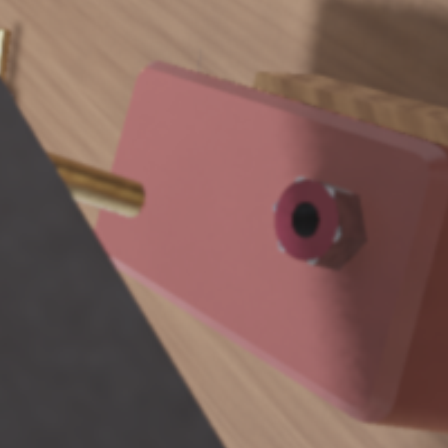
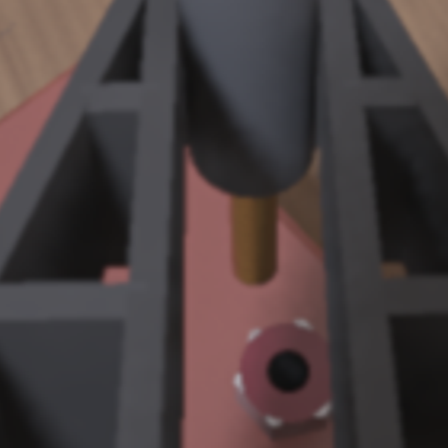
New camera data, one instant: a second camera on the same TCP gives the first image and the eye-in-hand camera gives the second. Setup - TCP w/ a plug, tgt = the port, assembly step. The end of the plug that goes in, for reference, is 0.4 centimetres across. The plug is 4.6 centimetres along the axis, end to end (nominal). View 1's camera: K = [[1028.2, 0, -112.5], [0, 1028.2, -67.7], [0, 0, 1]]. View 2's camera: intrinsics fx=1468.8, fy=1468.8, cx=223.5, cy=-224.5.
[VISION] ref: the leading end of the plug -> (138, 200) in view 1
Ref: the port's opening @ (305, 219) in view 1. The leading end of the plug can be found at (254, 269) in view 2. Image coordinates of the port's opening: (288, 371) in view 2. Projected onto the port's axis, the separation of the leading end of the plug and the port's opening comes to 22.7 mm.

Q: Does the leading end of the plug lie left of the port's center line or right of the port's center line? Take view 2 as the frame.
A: left
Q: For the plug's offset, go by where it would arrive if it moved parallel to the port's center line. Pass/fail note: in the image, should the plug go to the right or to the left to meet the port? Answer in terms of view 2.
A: To the right
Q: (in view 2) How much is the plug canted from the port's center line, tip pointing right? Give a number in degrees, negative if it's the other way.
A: 1
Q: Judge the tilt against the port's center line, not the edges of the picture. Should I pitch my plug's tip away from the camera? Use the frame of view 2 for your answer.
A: Yes.
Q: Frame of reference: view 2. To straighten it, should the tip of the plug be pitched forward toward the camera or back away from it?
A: The tip should be pitched back away from the camera.
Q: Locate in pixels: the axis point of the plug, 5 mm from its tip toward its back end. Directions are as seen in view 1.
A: (101, 188)
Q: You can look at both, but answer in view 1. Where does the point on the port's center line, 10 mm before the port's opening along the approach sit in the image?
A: (242, 205)
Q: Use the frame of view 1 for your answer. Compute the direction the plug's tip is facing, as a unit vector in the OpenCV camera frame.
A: [0.89, 0.34, 0.30]
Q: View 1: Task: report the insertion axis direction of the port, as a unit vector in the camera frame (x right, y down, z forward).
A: [0.88, 0.27, 0.39]
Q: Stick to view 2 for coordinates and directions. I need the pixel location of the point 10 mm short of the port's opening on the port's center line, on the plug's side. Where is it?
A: (289, 329)
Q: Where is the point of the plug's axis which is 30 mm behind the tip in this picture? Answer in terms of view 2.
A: (249, 43)
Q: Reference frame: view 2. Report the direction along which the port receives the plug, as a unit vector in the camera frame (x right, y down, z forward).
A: [0.02, 0.68, 0.73]
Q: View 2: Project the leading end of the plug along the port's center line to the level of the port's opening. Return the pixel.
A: (255, 371)
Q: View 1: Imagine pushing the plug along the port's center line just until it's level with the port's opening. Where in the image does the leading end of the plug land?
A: (287, 233)
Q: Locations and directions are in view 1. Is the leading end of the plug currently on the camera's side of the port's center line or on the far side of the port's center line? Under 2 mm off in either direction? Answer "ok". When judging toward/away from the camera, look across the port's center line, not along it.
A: far side
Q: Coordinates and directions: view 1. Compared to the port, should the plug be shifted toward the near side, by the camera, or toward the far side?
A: Toward the near side, 2.4 mm.
